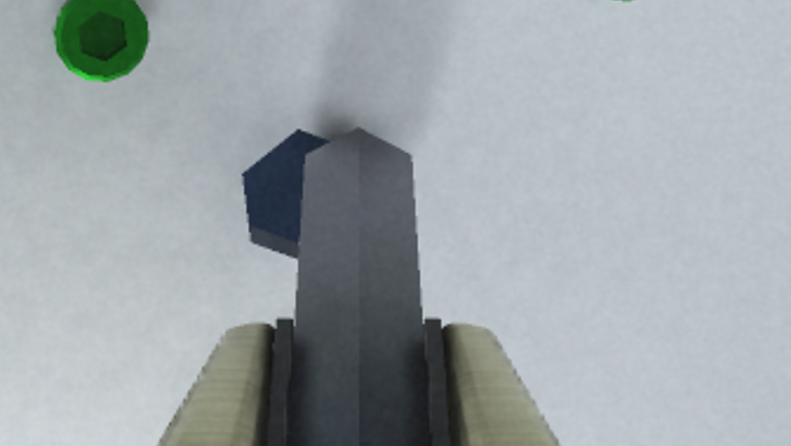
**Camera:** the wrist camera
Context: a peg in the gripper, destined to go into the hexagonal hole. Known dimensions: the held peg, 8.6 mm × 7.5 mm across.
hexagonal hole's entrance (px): [306, 197]
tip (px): [358, 182]
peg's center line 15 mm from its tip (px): [358, 300]
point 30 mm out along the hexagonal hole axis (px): [423, 332]
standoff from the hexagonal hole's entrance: 1.6 mm
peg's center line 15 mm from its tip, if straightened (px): [416, 237]
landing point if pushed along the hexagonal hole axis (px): [353, 177]
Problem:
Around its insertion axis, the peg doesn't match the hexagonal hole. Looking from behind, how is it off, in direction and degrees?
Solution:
Clockwise by 5°
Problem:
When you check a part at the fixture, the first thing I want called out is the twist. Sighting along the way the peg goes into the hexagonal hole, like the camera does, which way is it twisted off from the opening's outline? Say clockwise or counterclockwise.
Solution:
clockwise
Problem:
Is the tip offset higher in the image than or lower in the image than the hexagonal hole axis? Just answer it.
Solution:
higher
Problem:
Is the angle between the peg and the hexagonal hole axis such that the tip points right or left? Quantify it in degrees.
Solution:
13° right
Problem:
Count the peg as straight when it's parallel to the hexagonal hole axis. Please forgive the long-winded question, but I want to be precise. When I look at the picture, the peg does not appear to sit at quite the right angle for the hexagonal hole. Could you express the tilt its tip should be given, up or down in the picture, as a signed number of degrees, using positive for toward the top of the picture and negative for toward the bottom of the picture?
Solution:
-15°
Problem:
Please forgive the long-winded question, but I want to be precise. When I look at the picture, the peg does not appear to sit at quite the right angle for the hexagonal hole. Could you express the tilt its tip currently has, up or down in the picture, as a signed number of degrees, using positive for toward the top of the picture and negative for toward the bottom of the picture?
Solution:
+15°
